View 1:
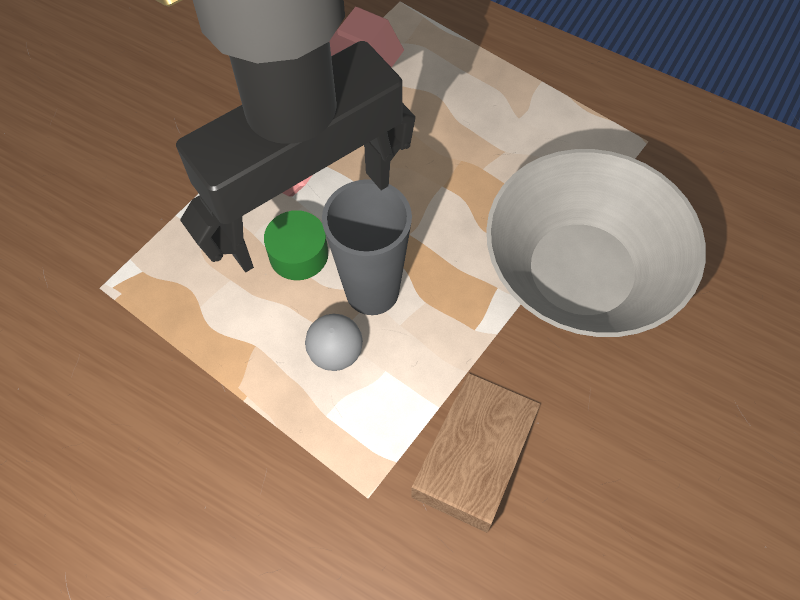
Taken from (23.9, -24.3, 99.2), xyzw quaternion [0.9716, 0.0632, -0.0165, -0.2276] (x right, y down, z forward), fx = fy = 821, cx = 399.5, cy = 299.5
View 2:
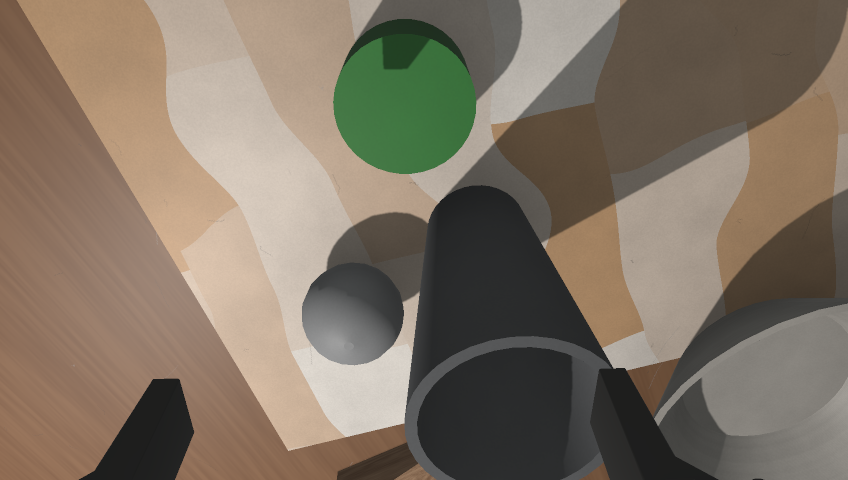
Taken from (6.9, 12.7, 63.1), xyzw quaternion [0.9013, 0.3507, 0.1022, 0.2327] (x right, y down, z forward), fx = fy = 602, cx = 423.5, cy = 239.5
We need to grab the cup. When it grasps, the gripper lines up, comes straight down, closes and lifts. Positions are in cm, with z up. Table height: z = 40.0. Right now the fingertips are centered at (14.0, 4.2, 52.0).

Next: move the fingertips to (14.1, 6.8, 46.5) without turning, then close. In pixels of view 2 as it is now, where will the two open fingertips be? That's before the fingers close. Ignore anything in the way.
(290, 235) and (613, 228)

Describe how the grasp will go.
A finger catches its edge, and pushes it aside.

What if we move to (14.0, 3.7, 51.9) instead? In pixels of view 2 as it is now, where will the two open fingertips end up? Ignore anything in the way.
(179, 415) and (579, 406)

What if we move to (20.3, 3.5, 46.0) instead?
(374, 383) and (644, 376)

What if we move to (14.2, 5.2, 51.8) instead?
(217, 383) and (626, 374)

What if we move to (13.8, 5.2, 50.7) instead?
(217, 347) and (605, 338)

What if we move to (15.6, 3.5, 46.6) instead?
(267, 326) and (565, 319)
